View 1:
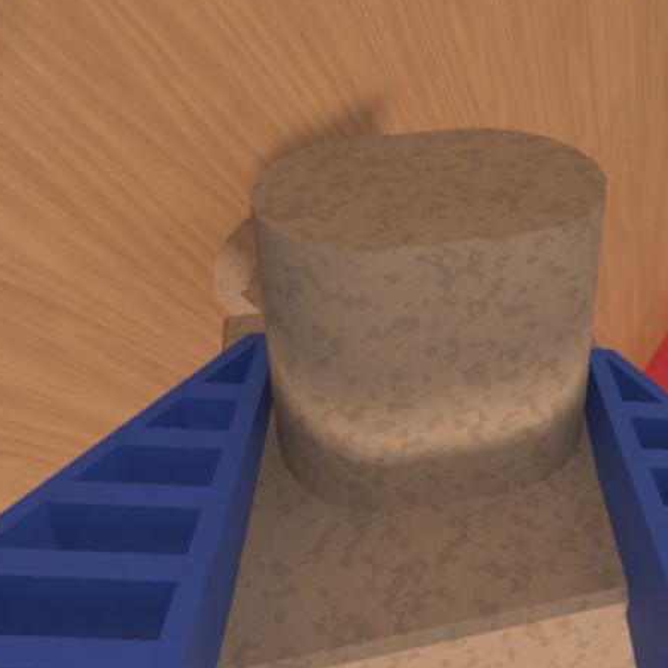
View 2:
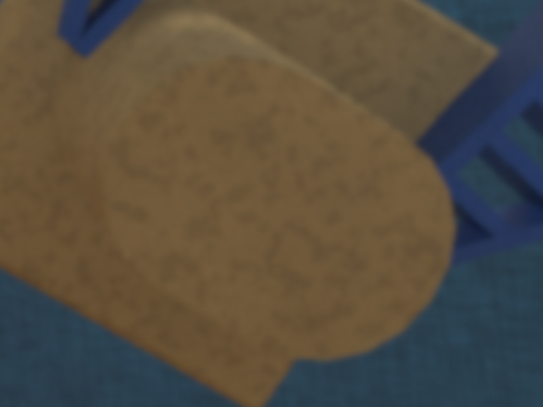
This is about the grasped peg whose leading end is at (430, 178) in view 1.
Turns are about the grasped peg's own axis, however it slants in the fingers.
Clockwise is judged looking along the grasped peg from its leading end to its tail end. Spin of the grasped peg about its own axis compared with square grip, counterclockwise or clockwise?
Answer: Counterclockwise

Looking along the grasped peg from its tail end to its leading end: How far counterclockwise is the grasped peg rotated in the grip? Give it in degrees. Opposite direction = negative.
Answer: -11.4

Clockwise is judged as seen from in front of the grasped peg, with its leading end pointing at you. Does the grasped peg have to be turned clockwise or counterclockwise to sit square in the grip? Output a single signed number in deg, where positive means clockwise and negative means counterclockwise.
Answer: 11.4

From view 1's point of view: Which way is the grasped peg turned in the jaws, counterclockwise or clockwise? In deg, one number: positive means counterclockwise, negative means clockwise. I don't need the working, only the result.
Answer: 11.4
